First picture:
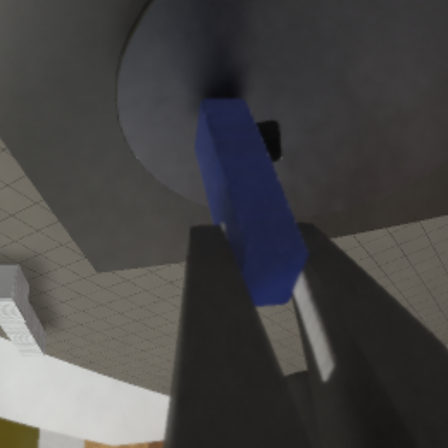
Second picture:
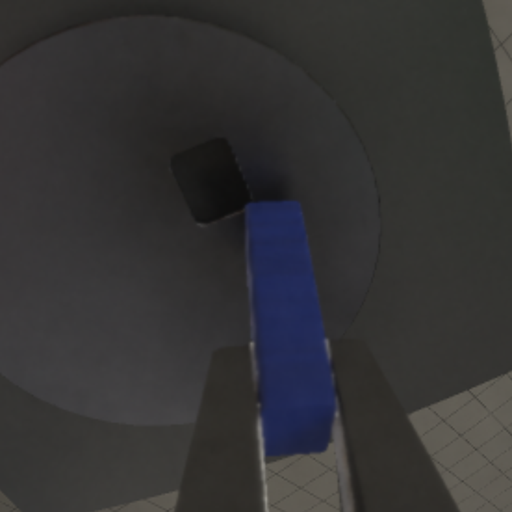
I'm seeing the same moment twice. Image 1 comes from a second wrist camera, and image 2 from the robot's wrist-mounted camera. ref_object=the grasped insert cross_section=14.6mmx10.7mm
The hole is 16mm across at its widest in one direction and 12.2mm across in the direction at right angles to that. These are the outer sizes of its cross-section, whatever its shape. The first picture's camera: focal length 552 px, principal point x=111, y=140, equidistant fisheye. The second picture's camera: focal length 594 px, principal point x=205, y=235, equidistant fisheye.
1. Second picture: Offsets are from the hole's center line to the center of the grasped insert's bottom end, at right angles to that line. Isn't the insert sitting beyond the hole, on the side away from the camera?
Yes
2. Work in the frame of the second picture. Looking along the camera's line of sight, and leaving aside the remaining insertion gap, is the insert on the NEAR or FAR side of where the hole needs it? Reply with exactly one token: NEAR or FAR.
FAR
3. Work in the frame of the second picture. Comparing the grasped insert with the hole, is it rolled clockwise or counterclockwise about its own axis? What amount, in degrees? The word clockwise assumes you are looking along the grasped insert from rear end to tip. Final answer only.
Clockwise, 19 degrees
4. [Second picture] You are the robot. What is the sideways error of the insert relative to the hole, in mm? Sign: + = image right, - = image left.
+9.3 mm
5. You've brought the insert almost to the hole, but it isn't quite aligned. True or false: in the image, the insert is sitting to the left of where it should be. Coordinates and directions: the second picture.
False
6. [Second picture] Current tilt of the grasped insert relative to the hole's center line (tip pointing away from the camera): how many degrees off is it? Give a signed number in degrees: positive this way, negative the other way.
-12
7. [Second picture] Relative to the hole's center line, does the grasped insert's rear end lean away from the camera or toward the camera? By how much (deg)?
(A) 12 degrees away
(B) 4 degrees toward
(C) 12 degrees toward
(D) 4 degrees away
A
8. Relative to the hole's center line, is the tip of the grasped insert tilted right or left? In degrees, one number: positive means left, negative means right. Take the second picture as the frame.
-6
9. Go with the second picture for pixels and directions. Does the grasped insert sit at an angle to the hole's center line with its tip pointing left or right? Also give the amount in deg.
Right, 6 degrees
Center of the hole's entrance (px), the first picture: x=256, y=145
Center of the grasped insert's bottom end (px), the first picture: x=220, y=126
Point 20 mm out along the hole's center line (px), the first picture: x=268, y=212
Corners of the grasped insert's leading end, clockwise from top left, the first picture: x=200, y=98, x=247, y=99, x=237, y=151, x=193, y=151
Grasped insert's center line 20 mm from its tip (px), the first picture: x=239, y=183
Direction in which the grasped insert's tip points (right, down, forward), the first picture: [-0.04, -0.60, 0.80]
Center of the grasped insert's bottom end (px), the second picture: x=272, y=230
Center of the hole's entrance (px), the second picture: x=211, y=183
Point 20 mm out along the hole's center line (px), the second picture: x=219, y=232
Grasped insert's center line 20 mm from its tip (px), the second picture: x=281, y=306
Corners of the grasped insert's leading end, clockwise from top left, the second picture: x=245, y=203, x=300, y=200, x=297, y=256, x=245, y=258
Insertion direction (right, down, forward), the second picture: [-0.05, -0.48, 0.88]
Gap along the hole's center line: 3.1 mm
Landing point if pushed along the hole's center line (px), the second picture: x=270, y=223
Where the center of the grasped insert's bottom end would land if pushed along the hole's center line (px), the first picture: x=218, y=116
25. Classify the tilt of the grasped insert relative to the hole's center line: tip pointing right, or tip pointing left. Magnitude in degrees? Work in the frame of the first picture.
Left, 7 degrees
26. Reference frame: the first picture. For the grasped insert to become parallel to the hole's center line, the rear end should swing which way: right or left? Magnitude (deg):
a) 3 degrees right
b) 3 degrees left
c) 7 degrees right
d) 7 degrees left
d
